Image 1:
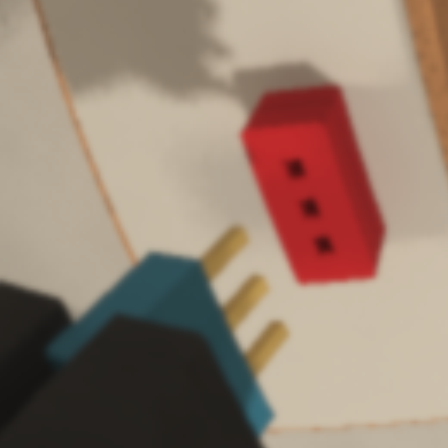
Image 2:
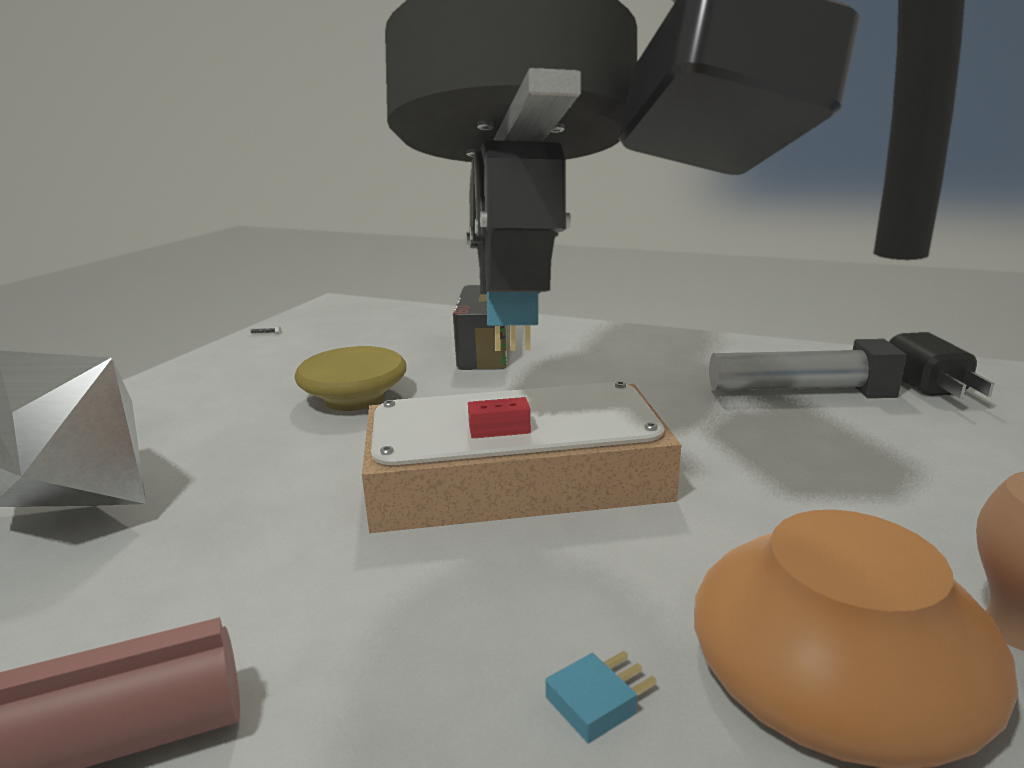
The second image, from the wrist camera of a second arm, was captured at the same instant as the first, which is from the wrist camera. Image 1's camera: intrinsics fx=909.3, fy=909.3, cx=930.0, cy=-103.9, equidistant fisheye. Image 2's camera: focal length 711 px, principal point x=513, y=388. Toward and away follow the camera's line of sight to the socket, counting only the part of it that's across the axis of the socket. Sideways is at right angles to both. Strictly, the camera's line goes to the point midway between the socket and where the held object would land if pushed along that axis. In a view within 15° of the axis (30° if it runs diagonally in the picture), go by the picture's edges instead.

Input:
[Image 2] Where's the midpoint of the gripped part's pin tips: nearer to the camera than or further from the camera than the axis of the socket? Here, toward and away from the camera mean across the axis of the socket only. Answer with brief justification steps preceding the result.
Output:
Image 2: leading end at x=512, y=350, socket at x=498, y=405
Image 1: leading end at x=261, y=281, socket at x=308, y=208
Let g be the gap along the axis, d the offset away from image 2's camera, and s the offset to the right in image 2
s ≈ 5.5 mm
In image 2 it looks 18.0 mm out along the axis: 0.91 g + 0.42 d - 0.01 s = 18.0
In image 1 it looks -1.9 mm across the axis (right is positive): -0.87 d - 0.5 s = -1.9
Solving: g = 20.3 mm, d = -1.0 mm
Answer: nearer
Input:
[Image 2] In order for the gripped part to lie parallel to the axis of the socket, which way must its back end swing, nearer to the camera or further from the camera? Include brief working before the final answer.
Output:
Leading end at x=512, y=350
10 mm back along its center line: x=512, y=320
If it were straight, that would be at x=512, y=321
The difference has a component of 2.9 px further from the camera
At about 0.93 px/mm, that's 2.9 / 0.93 = 3.1 mm
Its back end leans asin(3.1 / 10) = 18° that way, so its leading end points nearer to the camera
Answer: nearer
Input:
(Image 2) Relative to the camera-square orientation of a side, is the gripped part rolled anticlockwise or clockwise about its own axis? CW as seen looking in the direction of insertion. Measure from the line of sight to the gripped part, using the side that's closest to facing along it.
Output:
anticlockwise
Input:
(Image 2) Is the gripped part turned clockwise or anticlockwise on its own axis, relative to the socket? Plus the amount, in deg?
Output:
1° anticlockwise
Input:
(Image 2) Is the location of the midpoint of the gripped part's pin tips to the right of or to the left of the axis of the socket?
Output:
right
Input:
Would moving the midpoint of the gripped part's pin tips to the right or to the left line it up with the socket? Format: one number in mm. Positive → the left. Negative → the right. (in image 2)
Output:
5.5
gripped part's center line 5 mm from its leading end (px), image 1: x=233, y=313
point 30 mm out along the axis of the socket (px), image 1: x=245, y=400
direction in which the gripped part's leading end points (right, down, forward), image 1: [-0.06, -0.22, 0.97]
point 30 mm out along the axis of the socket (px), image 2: x=495, y=322
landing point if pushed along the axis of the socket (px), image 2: x=514, y=406
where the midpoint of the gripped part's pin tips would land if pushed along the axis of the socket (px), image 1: x=306, y=166
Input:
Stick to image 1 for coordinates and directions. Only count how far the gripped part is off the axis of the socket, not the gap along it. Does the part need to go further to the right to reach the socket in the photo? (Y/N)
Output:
Y
